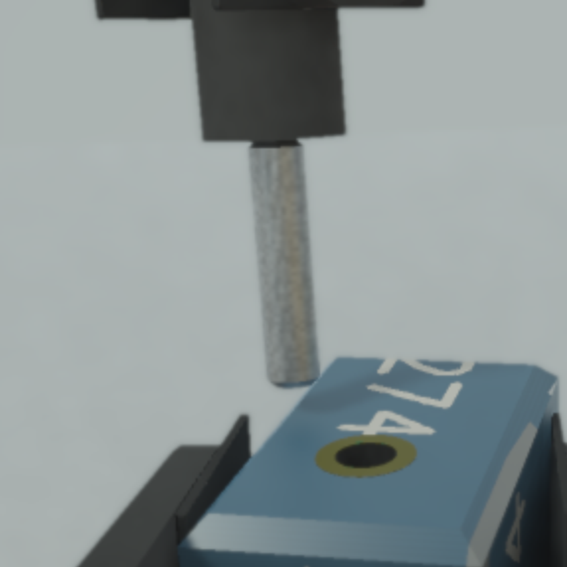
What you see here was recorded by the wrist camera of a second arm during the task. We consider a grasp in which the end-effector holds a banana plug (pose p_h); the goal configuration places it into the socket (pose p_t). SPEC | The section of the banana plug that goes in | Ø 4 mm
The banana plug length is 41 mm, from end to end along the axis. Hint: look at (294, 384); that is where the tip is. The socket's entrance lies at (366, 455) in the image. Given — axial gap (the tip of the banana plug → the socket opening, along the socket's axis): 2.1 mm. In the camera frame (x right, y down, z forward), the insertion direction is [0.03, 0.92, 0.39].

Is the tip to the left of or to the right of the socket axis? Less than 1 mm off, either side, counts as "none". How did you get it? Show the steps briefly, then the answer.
Tip at (294, 384), socket at (366, 455)
Gap along the axis ≈ 2.1 mm
Pushed straight in, it lands at (296, 410)
Its miss has a component of 65.5 px to the left
Scale that way ≈ 13.96 px/mm
Offset = 65.5 / 13.96 = 4.7 mm
=> Left

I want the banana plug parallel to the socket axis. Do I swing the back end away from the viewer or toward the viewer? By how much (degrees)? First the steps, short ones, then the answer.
If it were straight, the banana plug would be seen about 69° from end-on
It's seen about 78° from end-on
Its back end leans 78 - 69 = 9° away from the viewer, so its tip points toward the viewer
=> Toward, 9°

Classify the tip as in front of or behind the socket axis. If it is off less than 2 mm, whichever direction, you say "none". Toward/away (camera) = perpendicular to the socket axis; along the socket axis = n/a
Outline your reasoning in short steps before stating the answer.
Tip at (294, 384), socket at (366, 455)
Gap along the axis ≈ 2.1 mm
Pushed straight in, it lands at (296, 410)
Its miss has a component of 50.3 px away from the viewer
Scale that way ≈ 5.47 px/mm
Offset = 50.3 / 5.47 = 9.2 mm
=> Behind

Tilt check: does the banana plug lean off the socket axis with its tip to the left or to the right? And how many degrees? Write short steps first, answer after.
Tip at (294, 384)
20 mm back along its center line: (272, 109)
If it were straight, that would be at (269, 114)
The difference has a component of 3.0 px to the right
At about 14.45 px/mm, that's 3.0 / 14.45 = 0.2 mm
Its back end leans asin(0.2 / 20) = 1° that way, so its tip points to the left
=> Left, 1°

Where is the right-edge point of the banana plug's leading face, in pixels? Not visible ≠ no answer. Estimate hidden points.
(312, 383)

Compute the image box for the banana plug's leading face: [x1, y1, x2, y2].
[275, 380, 312, 388]

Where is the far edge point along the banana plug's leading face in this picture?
(294, 381)

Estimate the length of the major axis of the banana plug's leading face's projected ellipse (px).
38 px

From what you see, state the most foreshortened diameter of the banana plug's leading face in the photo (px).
8 px

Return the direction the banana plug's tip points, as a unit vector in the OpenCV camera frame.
[0.04, 0.97, 0.23]

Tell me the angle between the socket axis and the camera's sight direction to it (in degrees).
66°
